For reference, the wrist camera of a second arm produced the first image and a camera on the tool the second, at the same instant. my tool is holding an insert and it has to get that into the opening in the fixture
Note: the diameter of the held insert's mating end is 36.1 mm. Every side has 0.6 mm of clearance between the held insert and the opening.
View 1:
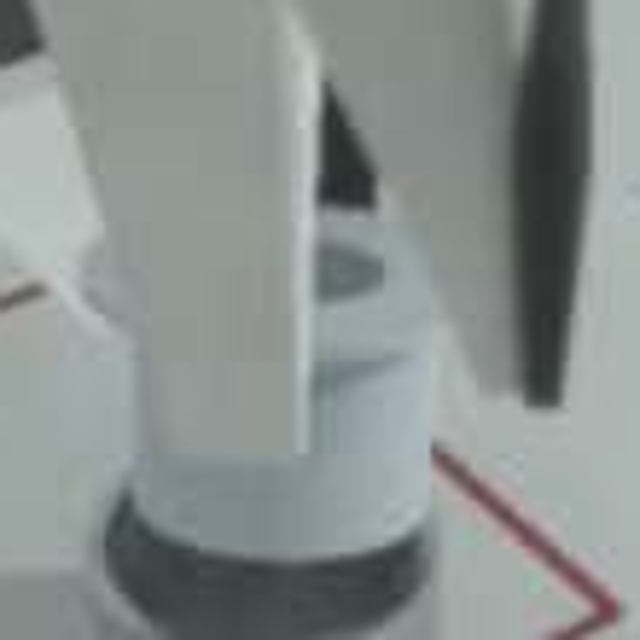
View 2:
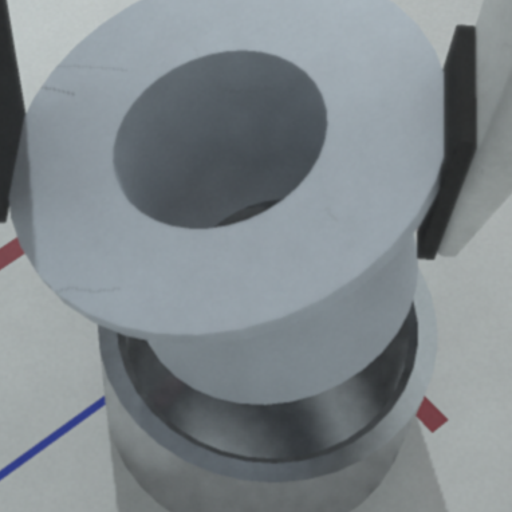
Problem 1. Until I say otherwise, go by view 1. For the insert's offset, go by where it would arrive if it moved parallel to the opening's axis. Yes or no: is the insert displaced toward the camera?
Yes
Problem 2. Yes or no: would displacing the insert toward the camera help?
No
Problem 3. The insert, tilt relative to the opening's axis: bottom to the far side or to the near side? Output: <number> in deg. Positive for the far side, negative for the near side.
-16
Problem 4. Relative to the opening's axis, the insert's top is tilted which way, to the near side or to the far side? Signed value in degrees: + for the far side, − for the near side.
+16
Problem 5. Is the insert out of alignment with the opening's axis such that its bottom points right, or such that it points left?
left
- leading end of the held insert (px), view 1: [281, 495]
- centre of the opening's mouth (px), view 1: [261, 537]
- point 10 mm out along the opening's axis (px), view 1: [257, 475]
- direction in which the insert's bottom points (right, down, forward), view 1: [-0.06, 0.89, 0.46]
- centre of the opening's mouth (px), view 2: [266, 322]
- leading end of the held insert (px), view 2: [273, 276]
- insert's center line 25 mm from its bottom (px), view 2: [226, 159]
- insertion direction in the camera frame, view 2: [0.03, 0.45, 0.89]
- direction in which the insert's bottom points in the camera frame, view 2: [0.31, 0.47, 0.83]
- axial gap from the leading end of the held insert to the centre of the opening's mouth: 7 mm
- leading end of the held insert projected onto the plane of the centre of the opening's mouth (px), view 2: [269, 303]
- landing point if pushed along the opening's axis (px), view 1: [284, 540]
